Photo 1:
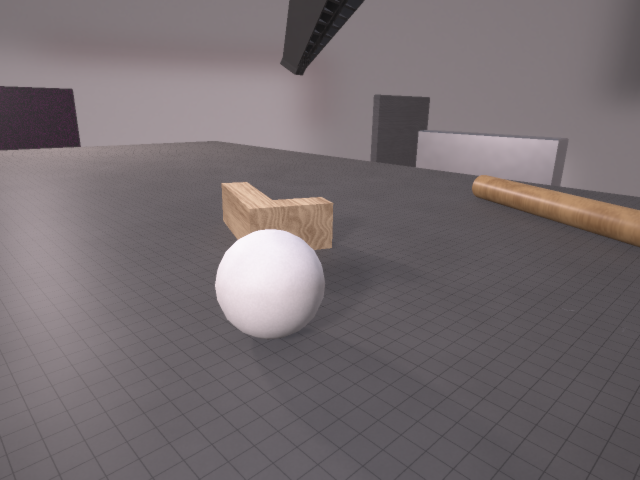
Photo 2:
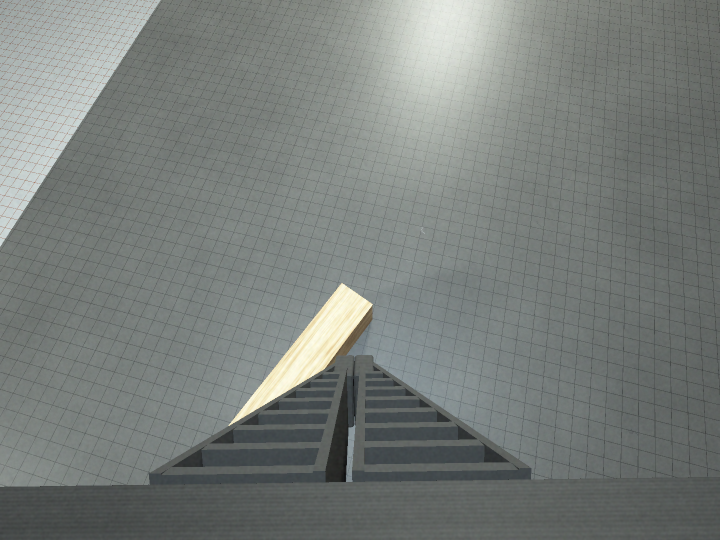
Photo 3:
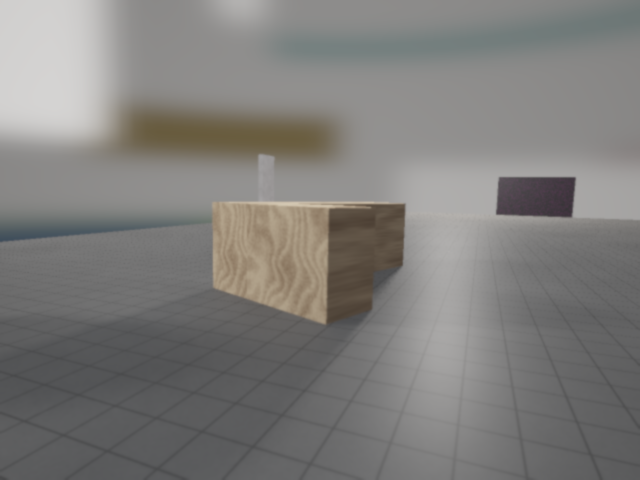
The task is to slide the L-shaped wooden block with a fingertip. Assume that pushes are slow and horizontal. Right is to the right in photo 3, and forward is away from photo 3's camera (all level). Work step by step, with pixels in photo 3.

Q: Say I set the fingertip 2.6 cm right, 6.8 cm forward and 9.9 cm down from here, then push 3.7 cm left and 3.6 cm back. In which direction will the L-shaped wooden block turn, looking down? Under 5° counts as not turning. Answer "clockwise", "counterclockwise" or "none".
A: Center of mass: (320, 242)
Path: (420, 211) to (365, 213)
Looking along the push, its line passes 0.1 cm right of the center of mass.
That leaves almost no lever to turn it.
Answer: none
